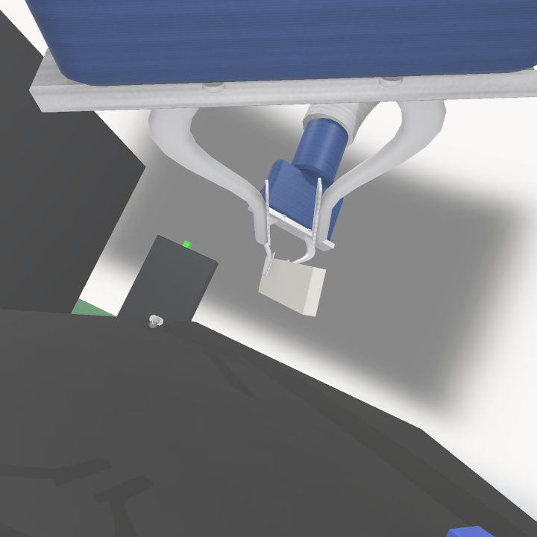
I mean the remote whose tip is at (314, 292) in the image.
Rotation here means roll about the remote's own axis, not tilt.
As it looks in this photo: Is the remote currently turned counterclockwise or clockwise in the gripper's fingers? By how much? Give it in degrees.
Counterclockwise, 14 degrees
